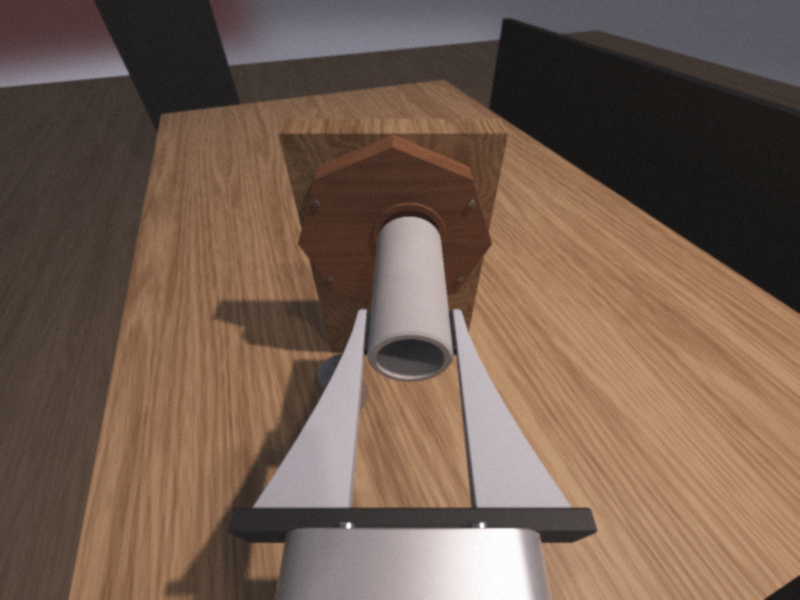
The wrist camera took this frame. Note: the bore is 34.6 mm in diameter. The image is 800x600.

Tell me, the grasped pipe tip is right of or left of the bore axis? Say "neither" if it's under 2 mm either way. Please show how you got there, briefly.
Leading end at (408, 244), bore at (409, 236)
Gap along the axis ≈ 17.7 mm
Pushed straight in, it lands at (408, 224)
Its miss has a component of 0.4 px left
Scale that way ≈ 1.75 px/mm
Offset = 0.4 / 1.75 = 0.2 mm
Final answer: neither
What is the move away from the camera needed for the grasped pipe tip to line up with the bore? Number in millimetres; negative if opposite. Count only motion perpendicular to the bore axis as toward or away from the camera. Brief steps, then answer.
Leading end at (408, 244), bore at (409, 236)
Gap along the axis ≈ 17.7 mm
Pushed straight in, it lands at (408, 224)
Its miss has a component of 11.2 px toward the camera
Scale that way ≈ 1.45 px/mm
Offset = 11.2 / 1.45 = 7.7 mm
Final answer: 7.7
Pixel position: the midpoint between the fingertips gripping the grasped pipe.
(409, 312)
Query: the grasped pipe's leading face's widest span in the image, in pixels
64 px
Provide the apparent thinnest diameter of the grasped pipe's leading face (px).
51 px
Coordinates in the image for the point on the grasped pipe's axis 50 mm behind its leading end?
(409, 314)
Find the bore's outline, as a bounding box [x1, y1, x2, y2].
[379, 210, 438, 258]
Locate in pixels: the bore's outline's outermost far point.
(409, 259)
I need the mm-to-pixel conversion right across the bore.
1.7
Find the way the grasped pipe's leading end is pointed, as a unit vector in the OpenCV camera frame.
[0.00, -0.72, 0.69]
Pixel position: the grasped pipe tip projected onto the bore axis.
(409, 255)
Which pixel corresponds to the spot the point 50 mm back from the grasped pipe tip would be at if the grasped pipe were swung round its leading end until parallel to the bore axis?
(409, 314)
